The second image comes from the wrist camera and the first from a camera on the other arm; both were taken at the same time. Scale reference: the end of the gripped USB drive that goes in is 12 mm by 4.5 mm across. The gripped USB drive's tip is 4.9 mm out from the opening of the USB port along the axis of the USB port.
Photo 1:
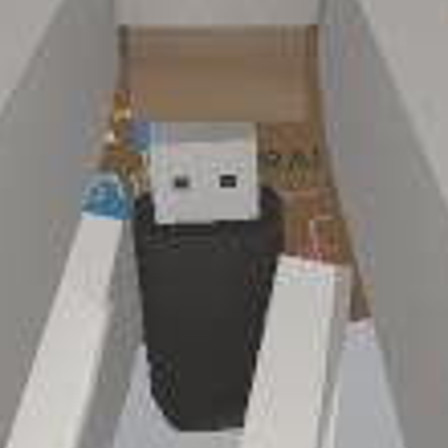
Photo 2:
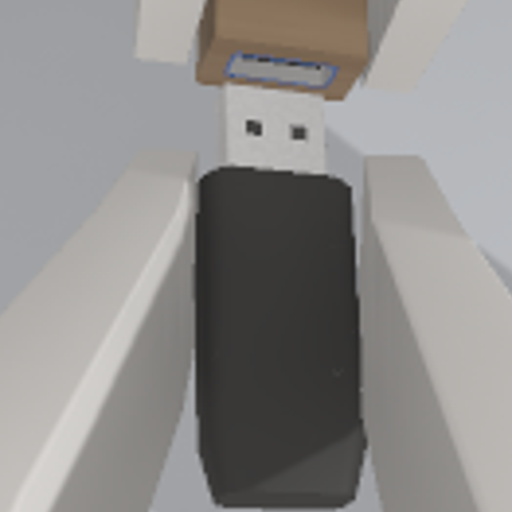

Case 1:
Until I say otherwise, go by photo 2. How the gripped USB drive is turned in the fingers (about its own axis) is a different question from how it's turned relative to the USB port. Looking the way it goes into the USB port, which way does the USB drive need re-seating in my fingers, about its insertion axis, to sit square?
Counterclockwise

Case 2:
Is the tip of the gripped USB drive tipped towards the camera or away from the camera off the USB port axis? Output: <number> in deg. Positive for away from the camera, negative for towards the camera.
1.2

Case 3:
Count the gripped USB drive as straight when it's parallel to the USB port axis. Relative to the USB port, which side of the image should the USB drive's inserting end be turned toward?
Right

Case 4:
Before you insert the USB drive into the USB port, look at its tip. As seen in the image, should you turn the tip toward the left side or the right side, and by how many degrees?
The right side, 2.2 degrees

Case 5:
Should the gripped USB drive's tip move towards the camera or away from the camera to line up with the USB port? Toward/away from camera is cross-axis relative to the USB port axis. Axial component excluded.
Away

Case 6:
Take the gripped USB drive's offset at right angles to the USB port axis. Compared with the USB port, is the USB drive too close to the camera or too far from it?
Too close

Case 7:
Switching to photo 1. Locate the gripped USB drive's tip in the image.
(201, 131)

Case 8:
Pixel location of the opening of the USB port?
(218, 87)

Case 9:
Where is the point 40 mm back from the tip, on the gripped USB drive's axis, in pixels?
(217, 365)

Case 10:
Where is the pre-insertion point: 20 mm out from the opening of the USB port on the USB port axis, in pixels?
(220, 215)

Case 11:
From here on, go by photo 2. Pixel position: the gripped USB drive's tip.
(269, 97)

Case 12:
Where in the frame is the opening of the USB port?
(281, 70)

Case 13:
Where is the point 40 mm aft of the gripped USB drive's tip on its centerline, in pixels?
(281, 422)

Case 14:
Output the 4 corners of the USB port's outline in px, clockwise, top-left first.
(236, 54), (335, 67), (324, 86), (227, 73)

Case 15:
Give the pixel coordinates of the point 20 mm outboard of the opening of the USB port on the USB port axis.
(280, 221)

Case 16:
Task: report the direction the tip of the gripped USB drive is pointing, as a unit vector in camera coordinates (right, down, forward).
[-0.04, -0.92, 0.40]

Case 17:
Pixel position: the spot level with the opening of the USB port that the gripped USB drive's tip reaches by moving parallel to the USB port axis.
(269, 61)

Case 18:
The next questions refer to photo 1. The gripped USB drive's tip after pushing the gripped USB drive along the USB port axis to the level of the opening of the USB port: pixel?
(201, 97)

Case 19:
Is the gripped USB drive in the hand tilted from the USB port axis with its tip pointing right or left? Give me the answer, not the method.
Left

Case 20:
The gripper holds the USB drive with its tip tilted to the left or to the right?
The tip is tilted to the left.
